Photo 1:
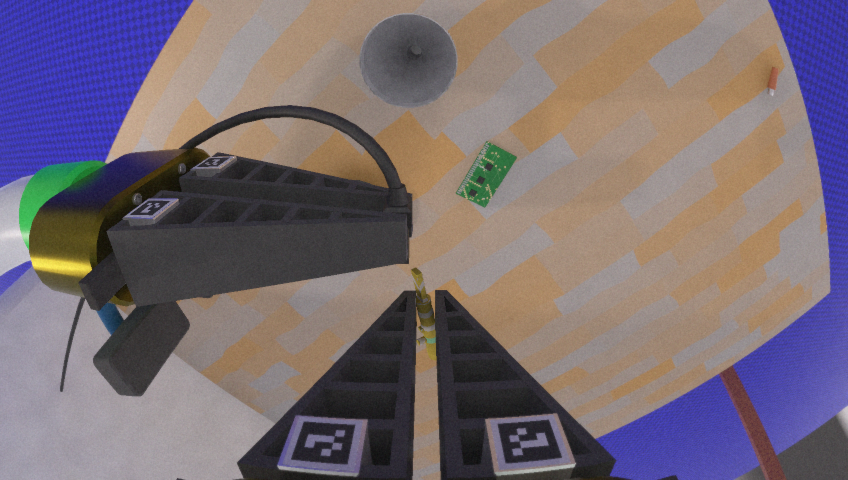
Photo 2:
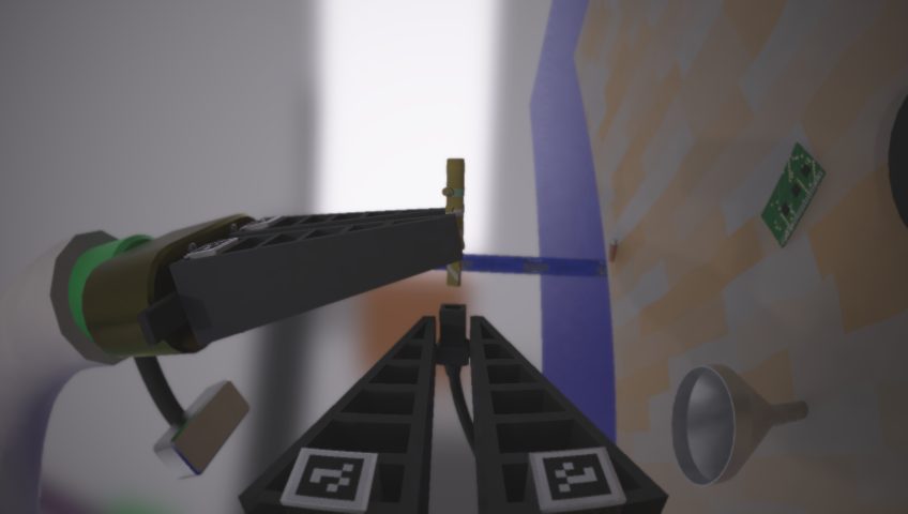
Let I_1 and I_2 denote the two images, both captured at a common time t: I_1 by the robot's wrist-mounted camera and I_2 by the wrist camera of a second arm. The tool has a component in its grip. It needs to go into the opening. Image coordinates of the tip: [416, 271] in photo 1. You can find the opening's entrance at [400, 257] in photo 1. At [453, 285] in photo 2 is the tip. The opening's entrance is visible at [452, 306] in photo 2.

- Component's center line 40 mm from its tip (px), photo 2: [455, 181]
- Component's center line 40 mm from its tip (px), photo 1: [432, 342]
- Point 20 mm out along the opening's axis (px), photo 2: [452, 256]
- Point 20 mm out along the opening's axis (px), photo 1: [402, 298]
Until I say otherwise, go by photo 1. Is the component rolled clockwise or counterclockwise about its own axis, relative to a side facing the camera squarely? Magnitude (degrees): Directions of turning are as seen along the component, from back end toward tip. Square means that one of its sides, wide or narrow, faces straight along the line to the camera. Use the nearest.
Can't tell exactly from this view: probably between 48.0° clockwise and 16.0° clockwise. I'd look again from closer, or from another side.
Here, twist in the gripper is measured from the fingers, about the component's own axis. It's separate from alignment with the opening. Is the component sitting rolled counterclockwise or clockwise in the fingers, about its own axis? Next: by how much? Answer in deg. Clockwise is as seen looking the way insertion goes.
Clockwise, 29.3°
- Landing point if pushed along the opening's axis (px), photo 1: [415, 257]
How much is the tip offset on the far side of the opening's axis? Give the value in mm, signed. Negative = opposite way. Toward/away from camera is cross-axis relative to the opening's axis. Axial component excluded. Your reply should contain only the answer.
-0.4
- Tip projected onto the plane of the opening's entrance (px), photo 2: [453, 300]
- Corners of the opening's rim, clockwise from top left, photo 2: [445, 304], [461, 305], [460, 309], [444, 308]
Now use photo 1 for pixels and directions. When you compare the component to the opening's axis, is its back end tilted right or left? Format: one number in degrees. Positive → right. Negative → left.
9.5
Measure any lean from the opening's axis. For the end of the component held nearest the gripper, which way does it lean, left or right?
right
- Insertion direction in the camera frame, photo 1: [-0.02, -0.88, -0.48]
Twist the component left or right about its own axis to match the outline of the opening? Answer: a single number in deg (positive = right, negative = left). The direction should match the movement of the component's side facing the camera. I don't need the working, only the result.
-29.3
